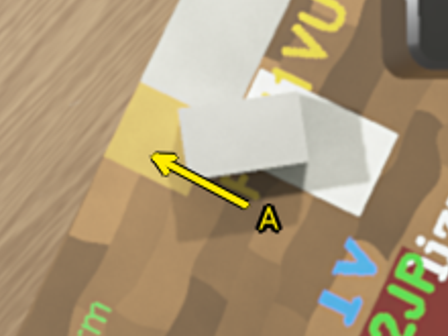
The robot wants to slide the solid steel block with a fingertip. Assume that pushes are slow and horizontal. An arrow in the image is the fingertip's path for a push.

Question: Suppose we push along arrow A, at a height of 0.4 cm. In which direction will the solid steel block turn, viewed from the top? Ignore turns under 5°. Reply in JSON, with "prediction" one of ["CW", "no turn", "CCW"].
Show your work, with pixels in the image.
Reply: The push goes from (245, 205) to (155, 157).
In the image, it goes mostly left.
The center of mass is at (244, 135).
The push's line passes below the center of mass.
Pushing left, below the center of mass, turns it clockwise.
Answer: {"prediction": "CW"}
